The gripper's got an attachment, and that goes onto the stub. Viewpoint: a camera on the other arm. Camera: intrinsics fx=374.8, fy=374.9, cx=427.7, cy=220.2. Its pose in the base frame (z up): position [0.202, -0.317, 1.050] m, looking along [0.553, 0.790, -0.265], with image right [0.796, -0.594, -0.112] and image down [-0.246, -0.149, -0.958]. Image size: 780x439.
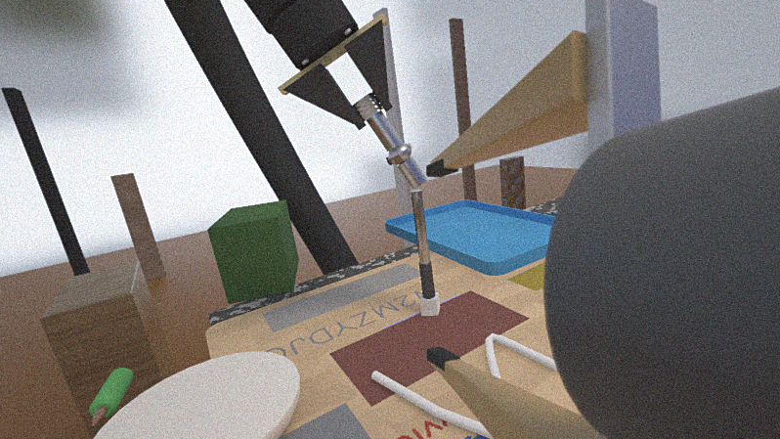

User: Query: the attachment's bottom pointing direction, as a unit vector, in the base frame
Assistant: [0.40, -0.22, -0.89]

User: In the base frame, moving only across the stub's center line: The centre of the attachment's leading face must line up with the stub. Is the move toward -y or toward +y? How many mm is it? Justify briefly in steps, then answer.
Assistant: Move to the right ≈ -3.6 mm, along [0.83, -0.56, 0.00]
Move further from the camera ≈ -4.9 mm, along [0.56, 0.83, 0.00]
y: -3.6 × -0.56 + -4.9 × 0.83 = -2.1 mm
So: 2.1 mm -y

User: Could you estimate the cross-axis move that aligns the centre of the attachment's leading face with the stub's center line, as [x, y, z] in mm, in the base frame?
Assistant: [-5.8, -2.1, 0.0]

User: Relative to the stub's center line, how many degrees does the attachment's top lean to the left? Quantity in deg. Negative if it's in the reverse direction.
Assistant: 27
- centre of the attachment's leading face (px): (419, 183)
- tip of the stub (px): (416, 190)
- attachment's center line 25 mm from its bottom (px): (402, 157)
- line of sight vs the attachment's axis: 79°
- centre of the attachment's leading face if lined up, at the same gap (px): (415, 185)
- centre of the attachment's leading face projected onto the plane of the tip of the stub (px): (420, 188)
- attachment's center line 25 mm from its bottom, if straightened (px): (416, 152)
